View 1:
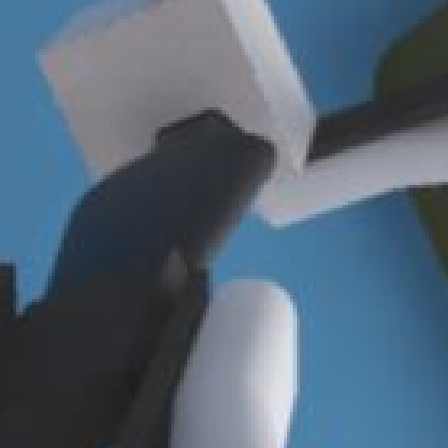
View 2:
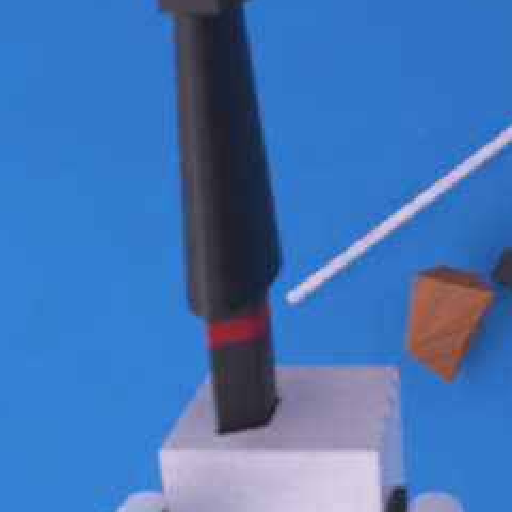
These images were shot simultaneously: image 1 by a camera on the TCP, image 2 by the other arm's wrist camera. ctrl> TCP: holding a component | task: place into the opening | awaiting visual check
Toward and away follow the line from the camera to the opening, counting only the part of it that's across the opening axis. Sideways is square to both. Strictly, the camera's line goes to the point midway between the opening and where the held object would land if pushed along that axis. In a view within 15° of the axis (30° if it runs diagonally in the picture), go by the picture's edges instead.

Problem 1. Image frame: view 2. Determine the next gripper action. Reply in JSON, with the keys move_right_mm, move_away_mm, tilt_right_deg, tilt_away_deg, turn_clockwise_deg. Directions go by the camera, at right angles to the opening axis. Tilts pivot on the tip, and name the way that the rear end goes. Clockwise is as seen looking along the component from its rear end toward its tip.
{"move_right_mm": 0.1, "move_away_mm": 0.2, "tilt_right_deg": 0, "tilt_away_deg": 1, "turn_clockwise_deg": 0}
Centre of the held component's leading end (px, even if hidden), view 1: (196, 141)
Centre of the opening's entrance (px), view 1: (195, 141)
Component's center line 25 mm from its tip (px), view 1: (156, 221)
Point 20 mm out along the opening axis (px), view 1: (163, 203)
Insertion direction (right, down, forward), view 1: [0.07, -0.21, 0.97]
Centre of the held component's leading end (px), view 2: (250, 408)
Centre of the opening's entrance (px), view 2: (251, 410)
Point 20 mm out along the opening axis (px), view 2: (234, 245)
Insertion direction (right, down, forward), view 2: [0.02, 0.93, 0.35]
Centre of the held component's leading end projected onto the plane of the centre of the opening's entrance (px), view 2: (251, 411)
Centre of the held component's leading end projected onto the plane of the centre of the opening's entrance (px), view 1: (197, 140)
